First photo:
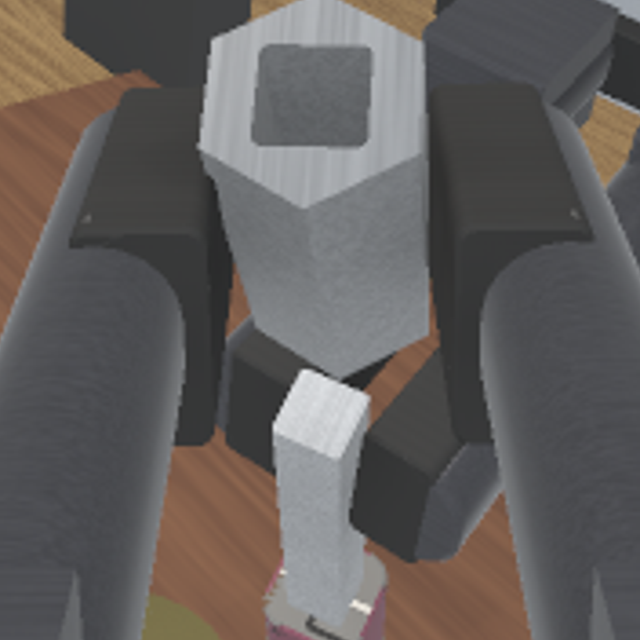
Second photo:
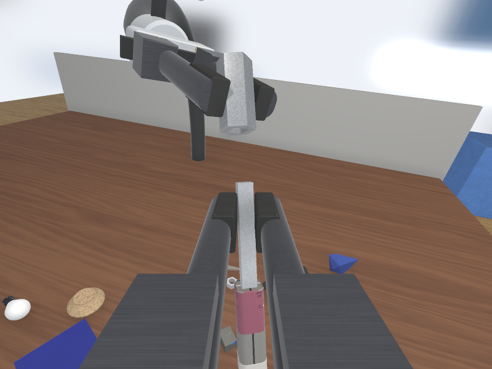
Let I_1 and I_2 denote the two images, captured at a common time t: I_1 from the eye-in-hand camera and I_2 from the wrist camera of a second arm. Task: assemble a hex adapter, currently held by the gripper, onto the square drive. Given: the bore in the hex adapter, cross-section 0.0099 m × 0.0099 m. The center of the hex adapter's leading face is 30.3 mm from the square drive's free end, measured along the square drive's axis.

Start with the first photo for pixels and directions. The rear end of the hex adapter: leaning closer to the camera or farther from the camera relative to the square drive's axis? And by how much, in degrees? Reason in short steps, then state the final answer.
If it were straight, the hex adapter would be seen about 30° from end-on
It's seen about 23° from end-on
Its rear end leans 30 - 23 = 7° closer to the camera, so its leading end points farther from the camera
Final answer: closer, 7°
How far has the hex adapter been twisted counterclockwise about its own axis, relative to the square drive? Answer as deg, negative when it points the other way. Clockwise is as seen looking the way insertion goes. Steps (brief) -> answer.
Across its leading end, its midline runs from (261, 282) to (429, 289)
Matched to the square drive, that would run from (269, 255) to (423, 317)
So it's rolled about 21° counterclockwise
Final answer: 21
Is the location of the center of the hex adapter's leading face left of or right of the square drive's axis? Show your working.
Leading end at (344, 285), square drive at (320, 412)
Gap along the axis ≈ 30.3 mm
Pushed straight on, it lands at (344, 408)
Its miss has a component of 24.0 px right
Scale that way ≈ 7.97 px/mm
Offset = 24.0 / 7.97 = 3.0 mm
Final answer: right
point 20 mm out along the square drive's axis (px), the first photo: (318, 336)
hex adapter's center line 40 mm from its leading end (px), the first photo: (314, 104)
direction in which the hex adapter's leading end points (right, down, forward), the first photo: [0.09, 0.51, 0.85]
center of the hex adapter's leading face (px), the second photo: (238, 130)
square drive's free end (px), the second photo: (244, 182)
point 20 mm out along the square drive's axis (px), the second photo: (242, 148)
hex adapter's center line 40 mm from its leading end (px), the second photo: (234, 64)
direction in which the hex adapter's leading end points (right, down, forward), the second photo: [0.06, 1.00, -0.06]
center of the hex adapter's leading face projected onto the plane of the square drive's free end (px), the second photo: (240, 182)
